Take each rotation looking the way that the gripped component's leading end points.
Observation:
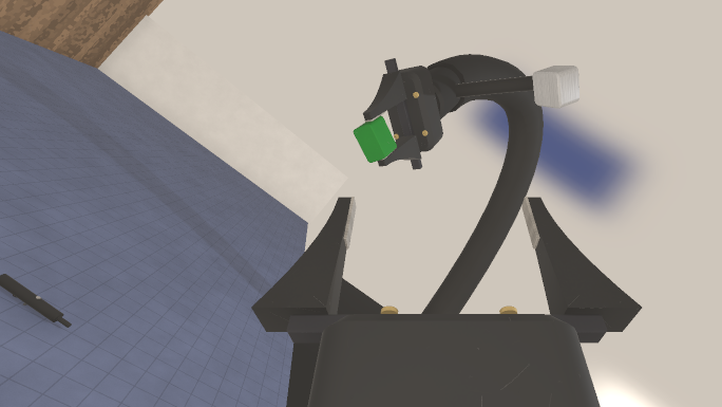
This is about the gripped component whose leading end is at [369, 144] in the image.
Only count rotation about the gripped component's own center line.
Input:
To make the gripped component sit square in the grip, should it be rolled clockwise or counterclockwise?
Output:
counterclockwise
